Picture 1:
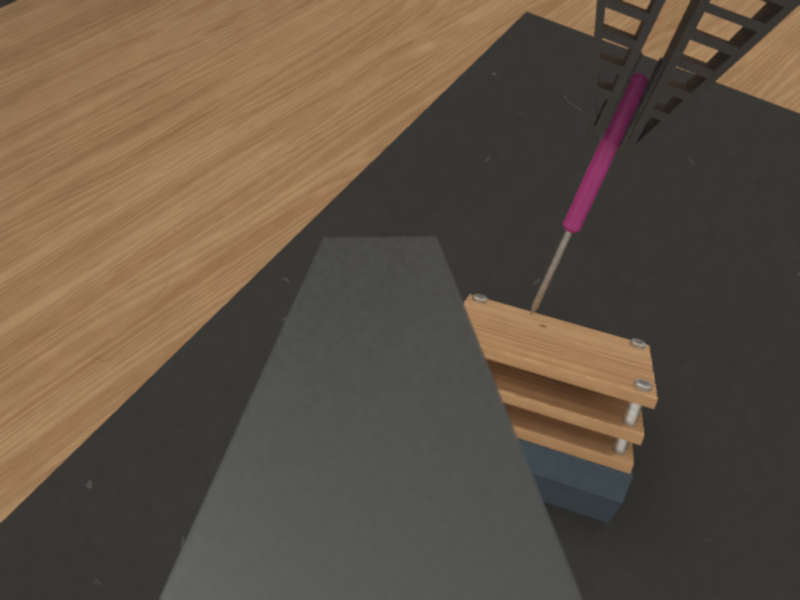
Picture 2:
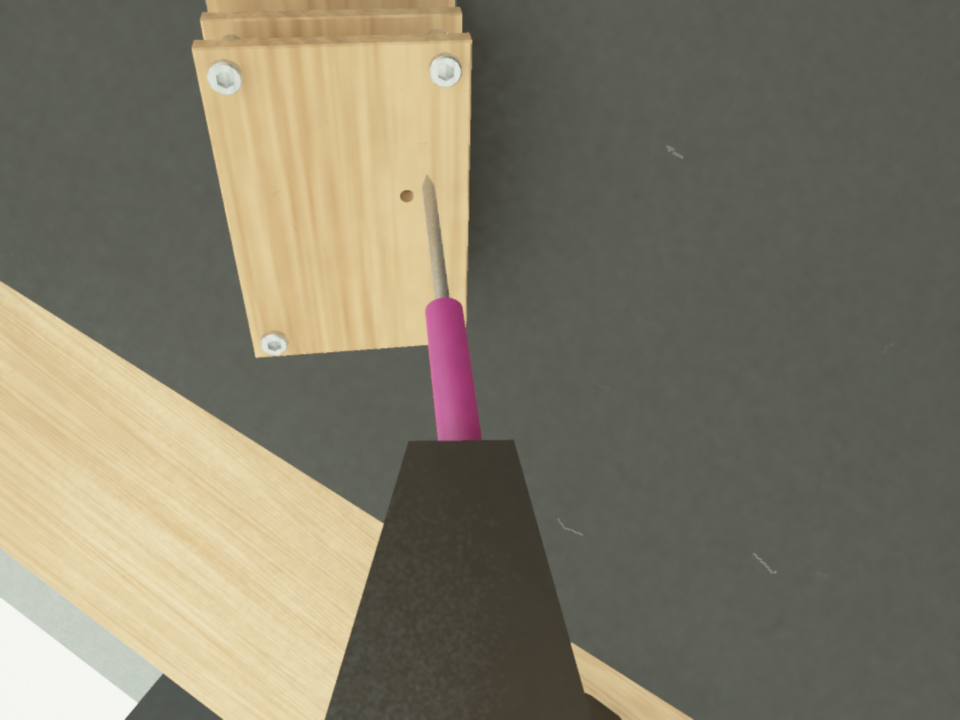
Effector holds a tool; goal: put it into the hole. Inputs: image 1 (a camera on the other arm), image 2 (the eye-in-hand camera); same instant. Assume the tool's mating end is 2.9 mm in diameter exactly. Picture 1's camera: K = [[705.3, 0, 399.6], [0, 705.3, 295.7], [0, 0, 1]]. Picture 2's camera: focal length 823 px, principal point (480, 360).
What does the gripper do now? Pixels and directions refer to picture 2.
Swing the tool's rear end 2° right and 8° toward the camera, pivoting on its tip. Shift the tool 5.2 mm left and 5.4 mm away from the camera. Then guide it straight in.
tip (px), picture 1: (530, 315)
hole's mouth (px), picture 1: (542, 325)
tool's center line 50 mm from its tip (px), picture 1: (580, 207)
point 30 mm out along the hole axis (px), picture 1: (562, 259)
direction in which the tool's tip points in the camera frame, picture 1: [-0.32, 0.87, 0.38]
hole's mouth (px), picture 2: (407, 196)
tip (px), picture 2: (426, 175)
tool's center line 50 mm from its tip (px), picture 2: (448, 344)
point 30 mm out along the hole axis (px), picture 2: (418, 273)
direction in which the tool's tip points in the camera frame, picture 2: [-0.12, -0.76, 0.64]
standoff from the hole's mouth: 1.7 mm
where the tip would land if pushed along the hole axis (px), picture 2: (426, 171)
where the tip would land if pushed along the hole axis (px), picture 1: (529, 318)
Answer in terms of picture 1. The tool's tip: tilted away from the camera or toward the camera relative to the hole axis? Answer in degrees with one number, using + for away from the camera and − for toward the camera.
+1
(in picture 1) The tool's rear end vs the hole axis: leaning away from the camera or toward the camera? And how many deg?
toward, 1°
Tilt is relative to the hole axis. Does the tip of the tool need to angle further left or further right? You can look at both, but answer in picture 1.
Further right
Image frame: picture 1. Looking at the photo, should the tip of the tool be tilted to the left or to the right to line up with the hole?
To the right.
